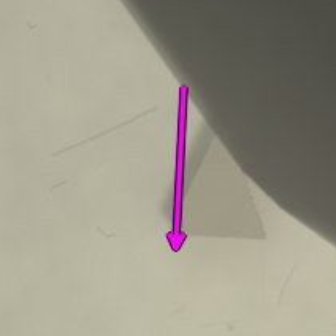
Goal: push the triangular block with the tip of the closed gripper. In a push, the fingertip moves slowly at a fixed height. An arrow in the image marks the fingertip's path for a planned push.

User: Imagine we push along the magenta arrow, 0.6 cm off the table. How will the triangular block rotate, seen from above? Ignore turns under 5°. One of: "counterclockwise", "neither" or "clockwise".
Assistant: counterclockwise

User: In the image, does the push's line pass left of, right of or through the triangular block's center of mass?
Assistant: Left of it

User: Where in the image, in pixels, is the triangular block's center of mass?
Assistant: [220, 197]

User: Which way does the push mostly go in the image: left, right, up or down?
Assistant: down

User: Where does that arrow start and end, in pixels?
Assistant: From [183, 88] to [175, 247]
